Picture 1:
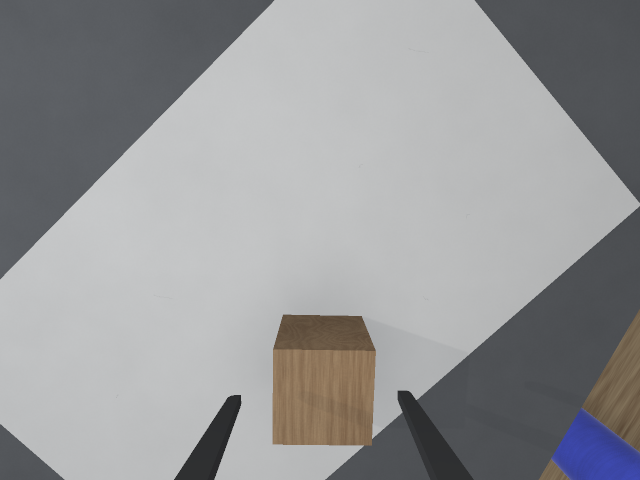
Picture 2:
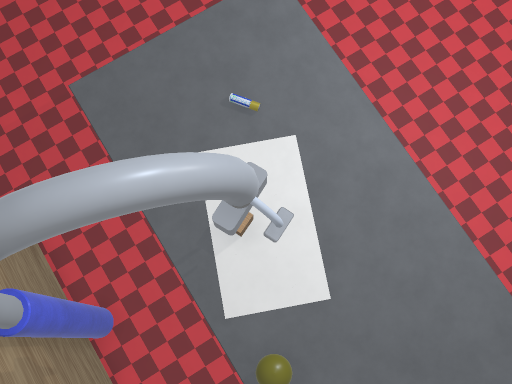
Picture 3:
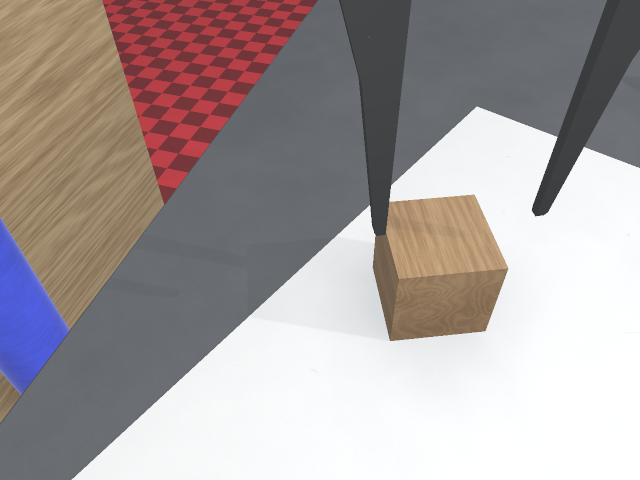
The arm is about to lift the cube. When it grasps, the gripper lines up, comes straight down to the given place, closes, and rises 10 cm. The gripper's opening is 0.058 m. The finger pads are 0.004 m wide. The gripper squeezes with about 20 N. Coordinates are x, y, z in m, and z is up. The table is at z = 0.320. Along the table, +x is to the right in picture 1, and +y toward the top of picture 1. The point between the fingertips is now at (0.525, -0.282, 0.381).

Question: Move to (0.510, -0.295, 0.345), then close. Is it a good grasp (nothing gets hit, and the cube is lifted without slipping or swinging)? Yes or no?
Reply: No
